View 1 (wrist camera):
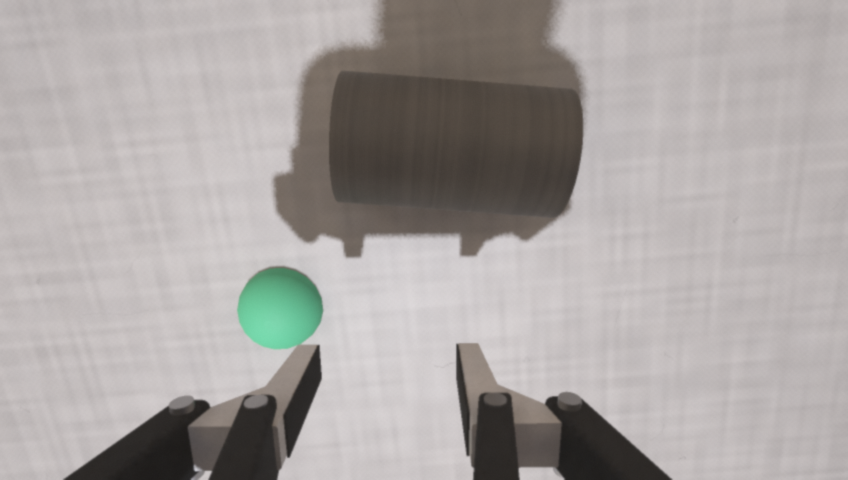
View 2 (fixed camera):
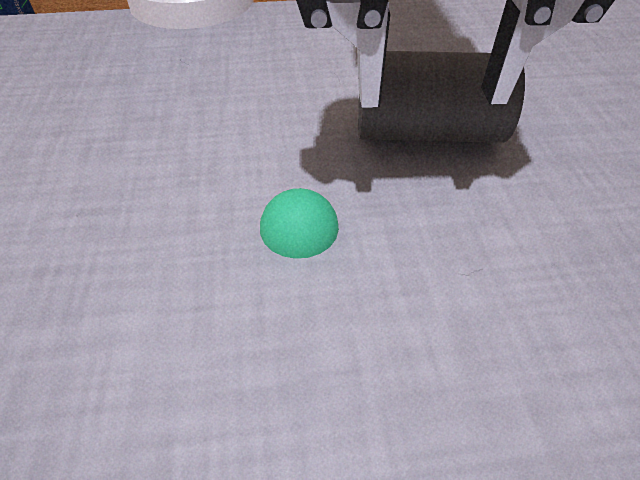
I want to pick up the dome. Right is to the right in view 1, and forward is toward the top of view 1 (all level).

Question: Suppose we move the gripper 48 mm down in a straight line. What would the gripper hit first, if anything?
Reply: Nothing
